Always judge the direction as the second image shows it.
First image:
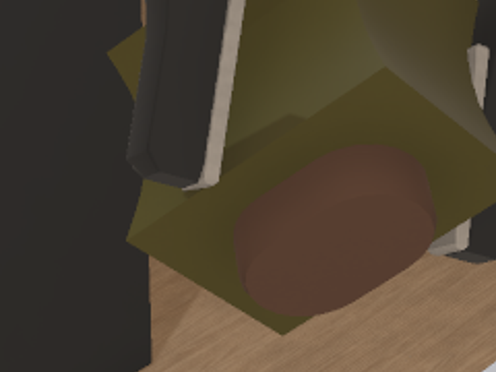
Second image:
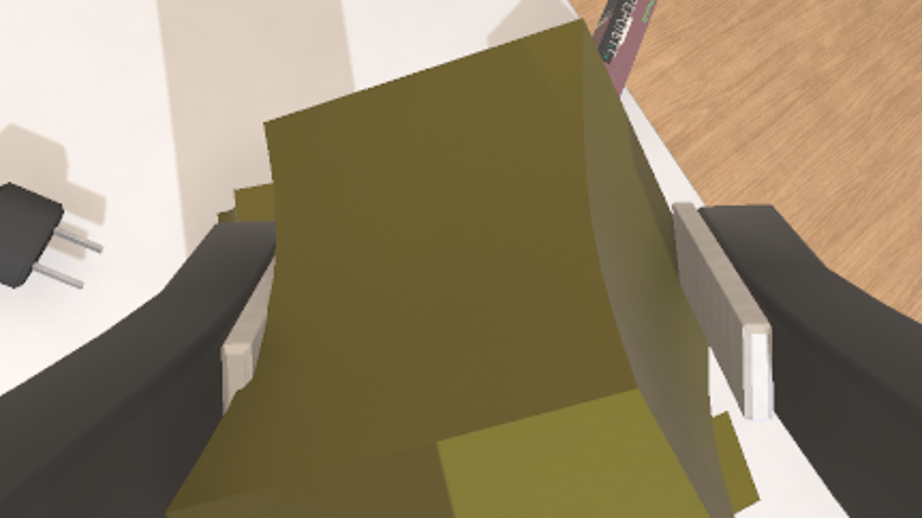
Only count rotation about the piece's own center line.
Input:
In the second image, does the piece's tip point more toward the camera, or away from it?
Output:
Away

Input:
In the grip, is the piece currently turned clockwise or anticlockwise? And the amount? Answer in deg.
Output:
21° anticlockwise

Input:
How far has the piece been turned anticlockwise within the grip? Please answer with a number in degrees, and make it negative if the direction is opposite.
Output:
+21
